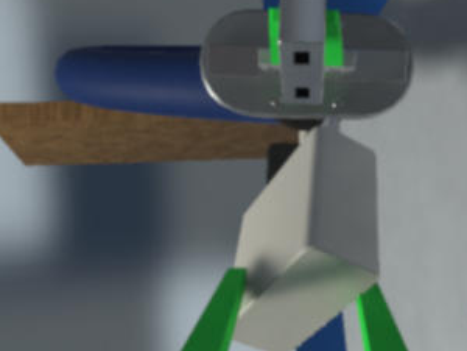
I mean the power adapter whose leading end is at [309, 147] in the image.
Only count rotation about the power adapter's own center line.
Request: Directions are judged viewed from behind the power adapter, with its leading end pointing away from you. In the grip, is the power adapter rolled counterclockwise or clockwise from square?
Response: Clockwise
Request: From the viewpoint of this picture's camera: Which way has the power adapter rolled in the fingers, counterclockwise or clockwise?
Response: Clockwise
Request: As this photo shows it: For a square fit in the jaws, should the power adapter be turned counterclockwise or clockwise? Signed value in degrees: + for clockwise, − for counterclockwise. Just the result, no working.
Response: -30.9
